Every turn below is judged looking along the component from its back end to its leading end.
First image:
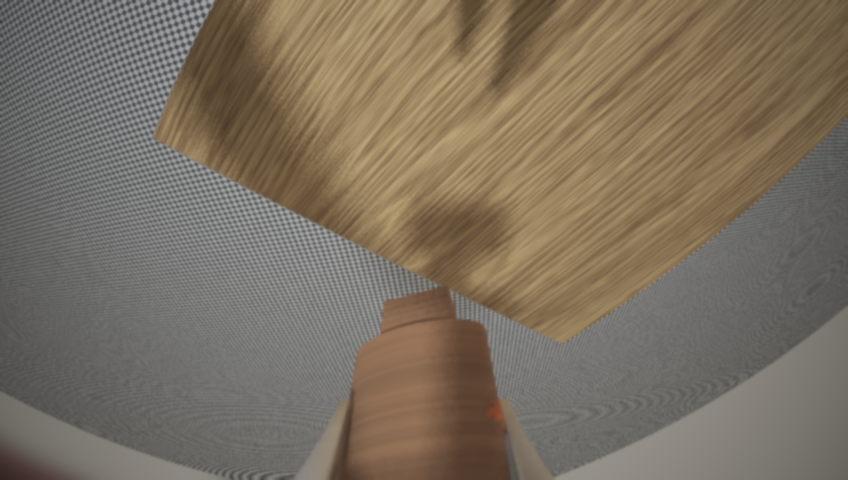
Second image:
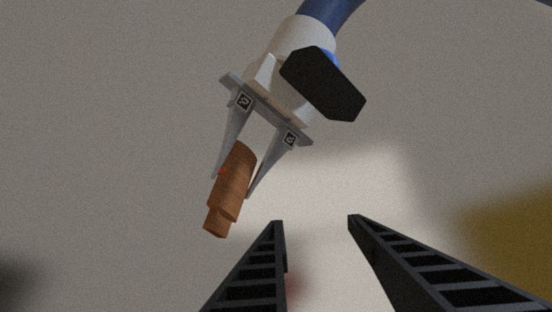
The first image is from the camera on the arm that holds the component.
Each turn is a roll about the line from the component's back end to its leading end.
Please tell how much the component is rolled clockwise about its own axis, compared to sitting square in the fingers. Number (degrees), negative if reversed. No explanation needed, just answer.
-17.4
